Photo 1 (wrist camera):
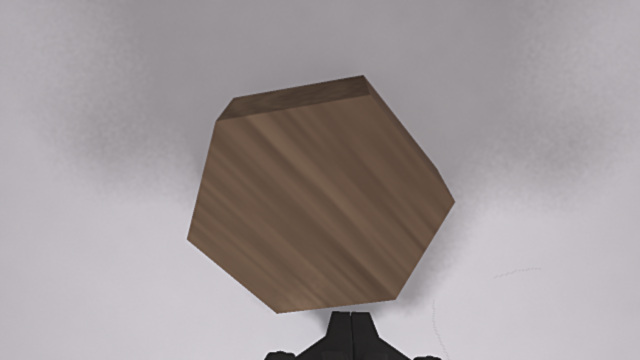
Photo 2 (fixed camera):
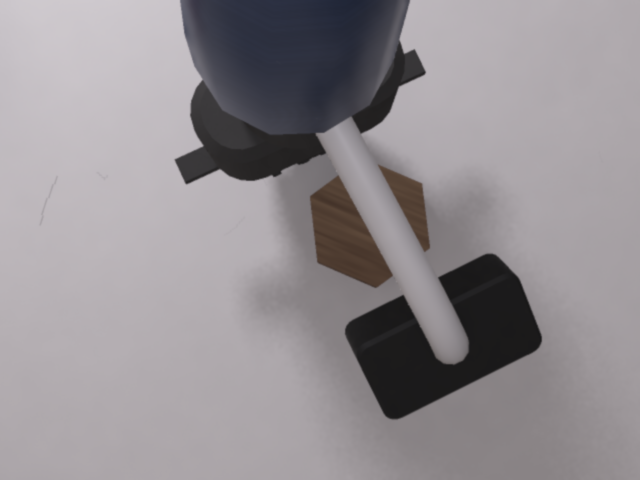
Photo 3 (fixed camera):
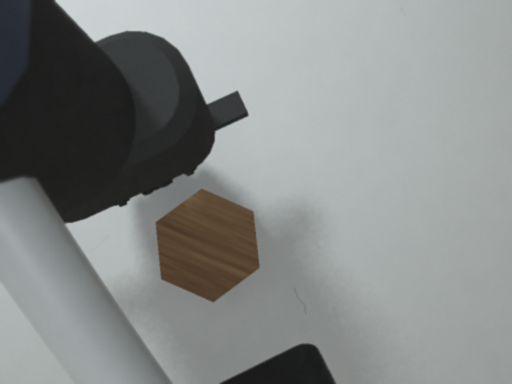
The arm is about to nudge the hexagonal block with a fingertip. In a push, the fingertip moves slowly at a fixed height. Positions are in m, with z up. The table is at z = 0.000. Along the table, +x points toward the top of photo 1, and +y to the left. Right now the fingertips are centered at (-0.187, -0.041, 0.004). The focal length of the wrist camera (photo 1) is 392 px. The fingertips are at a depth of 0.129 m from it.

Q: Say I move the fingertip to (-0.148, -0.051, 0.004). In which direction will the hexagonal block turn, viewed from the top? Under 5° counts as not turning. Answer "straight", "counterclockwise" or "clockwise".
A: counterclockwise
